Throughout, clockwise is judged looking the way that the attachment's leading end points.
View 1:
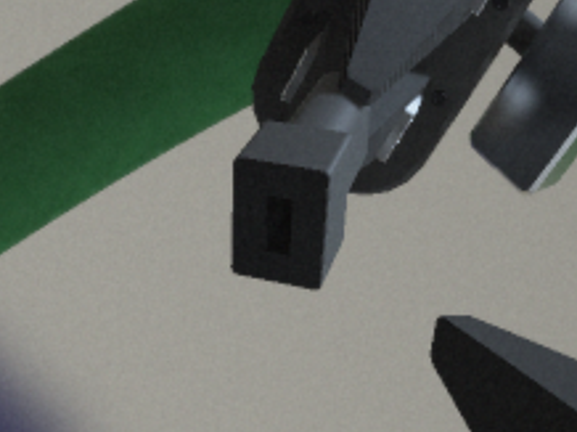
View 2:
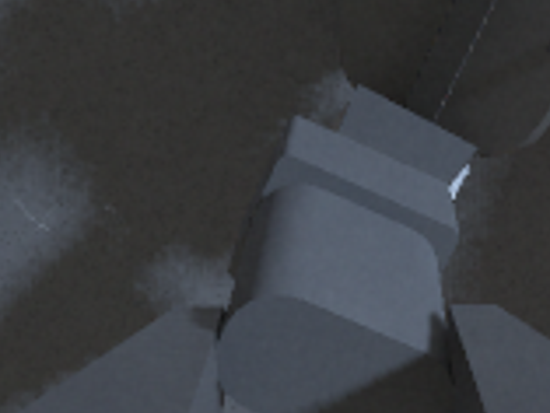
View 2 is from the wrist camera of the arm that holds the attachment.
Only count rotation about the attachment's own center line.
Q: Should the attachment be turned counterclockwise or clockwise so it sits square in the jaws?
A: counterclockwise
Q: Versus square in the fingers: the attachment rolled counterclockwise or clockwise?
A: clockwise
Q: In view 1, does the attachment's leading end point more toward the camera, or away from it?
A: toward
